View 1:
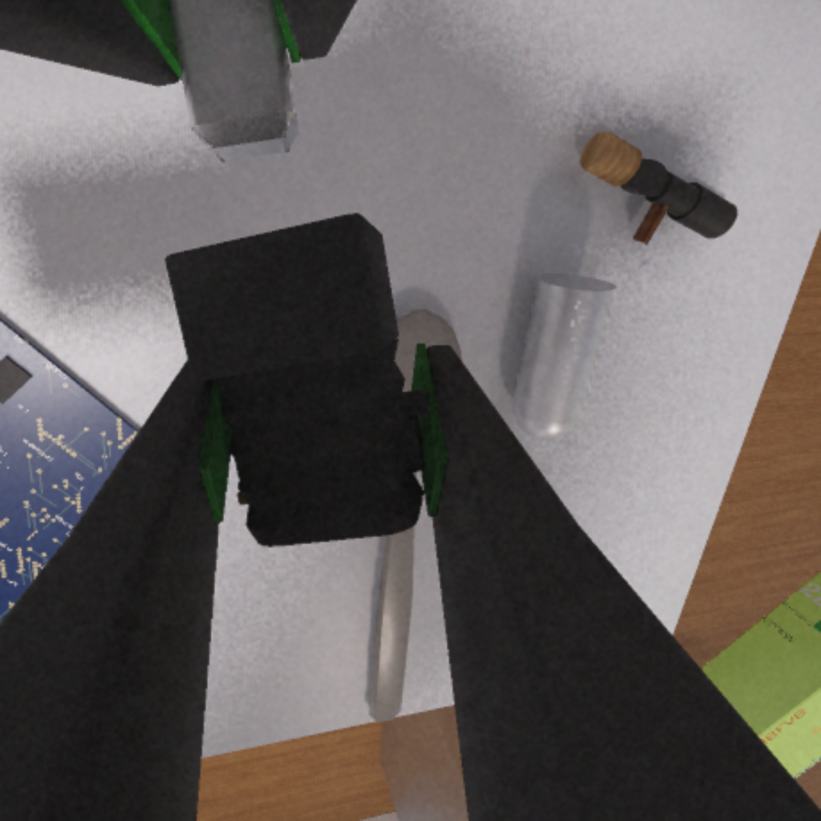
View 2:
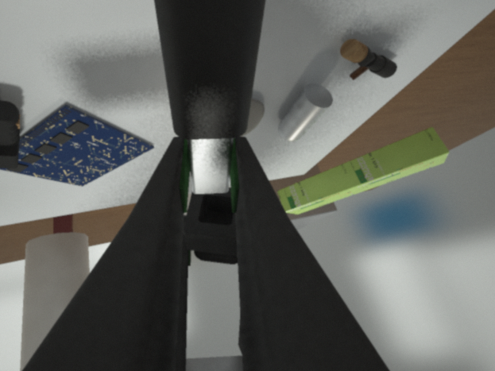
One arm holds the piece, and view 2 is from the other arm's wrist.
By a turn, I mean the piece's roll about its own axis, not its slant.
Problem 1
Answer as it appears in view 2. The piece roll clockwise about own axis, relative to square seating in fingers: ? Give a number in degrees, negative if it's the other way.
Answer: 12
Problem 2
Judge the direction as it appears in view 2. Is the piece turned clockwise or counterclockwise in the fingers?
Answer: Clockwise
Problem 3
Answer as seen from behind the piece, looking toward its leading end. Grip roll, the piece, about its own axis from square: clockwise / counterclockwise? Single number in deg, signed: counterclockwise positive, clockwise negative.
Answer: 12
